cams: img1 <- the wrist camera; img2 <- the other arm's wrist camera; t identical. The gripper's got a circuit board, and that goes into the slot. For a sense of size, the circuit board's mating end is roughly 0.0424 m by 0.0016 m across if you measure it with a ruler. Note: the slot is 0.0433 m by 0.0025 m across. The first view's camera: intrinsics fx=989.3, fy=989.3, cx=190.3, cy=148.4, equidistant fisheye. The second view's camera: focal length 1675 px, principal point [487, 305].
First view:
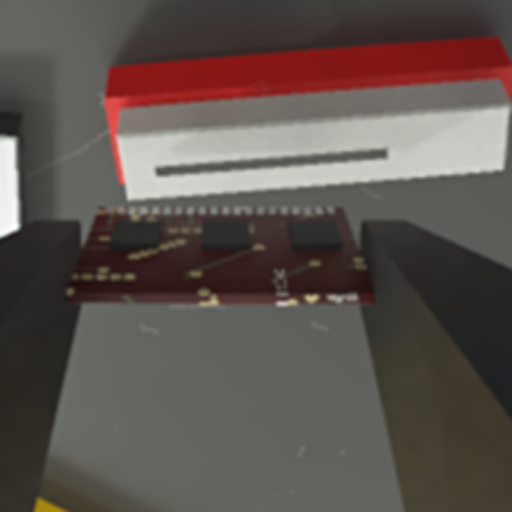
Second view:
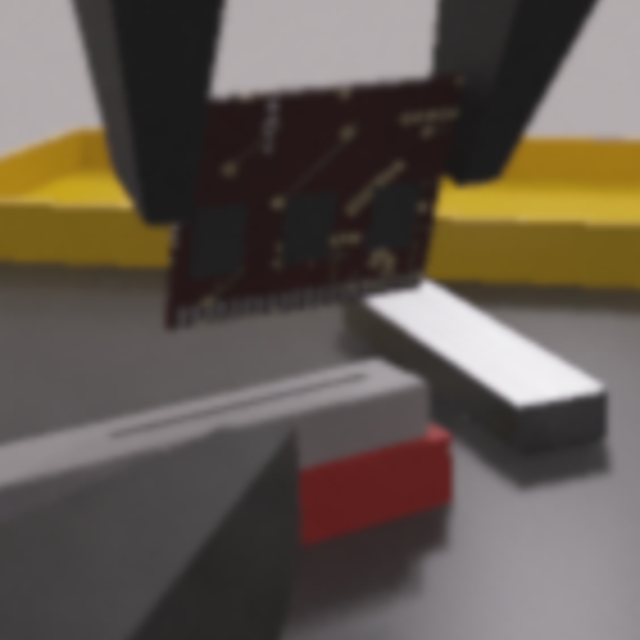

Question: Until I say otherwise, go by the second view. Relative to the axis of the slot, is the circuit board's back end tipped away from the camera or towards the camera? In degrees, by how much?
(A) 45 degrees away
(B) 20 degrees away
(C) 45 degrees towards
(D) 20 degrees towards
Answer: D
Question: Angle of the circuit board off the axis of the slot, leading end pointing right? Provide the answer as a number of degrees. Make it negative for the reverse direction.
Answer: -9
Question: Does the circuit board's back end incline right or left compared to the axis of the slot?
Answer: right
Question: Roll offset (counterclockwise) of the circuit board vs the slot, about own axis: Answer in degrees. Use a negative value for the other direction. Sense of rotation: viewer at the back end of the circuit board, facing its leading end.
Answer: -5
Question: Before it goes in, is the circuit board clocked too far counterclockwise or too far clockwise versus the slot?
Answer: clockwise
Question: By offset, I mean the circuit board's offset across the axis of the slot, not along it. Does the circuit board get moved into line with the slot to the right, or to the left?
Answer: left
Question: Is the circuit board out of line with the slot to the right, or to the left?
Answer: right
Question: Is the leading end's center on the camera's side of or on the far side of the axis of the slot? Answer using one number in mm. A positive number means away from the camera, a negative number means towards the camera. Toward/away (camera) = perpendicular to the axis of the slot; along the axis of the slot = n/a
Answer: +3.5
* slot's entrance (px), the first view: [271, 162]
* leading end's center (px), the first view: [220, 210]
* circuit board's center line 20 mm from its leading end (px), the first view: [220, 251]
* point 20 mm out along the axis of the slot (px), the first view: [278, 234]
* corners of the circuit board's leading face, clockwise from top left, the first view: [100, 206], [341, 206], [341, 215], [100, 214]
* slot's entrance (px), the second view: [244, 404]
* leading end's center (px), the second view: [297, 308]
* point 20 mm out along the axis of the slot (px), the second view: [235, 278]
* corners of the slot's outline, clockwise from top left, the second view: [107, 433], [362, 373], [370, 377], [113, 438]
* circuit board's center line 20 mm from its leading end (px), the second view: [312, 198]
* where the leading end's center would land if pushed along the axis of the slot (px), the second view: [302, 392]
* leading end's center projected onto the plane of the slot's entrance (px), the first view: [219, 163]
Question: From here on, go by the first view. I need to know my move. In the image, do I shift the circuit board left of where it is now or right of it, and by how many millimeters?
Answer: Right of it, 9.6 mm
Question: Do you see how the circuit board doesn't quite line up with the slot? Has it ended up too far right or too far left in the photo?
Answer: It's ended up too far left.
